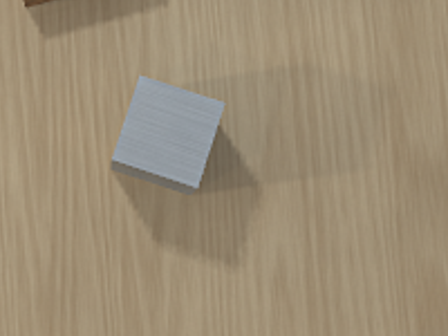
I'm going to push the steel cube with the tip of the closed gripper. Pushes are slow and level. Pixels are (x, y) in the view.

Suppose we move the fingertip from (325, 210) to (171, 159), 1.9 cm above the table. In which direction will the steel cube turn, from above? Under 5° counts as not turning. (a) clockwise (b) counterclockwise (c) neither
a
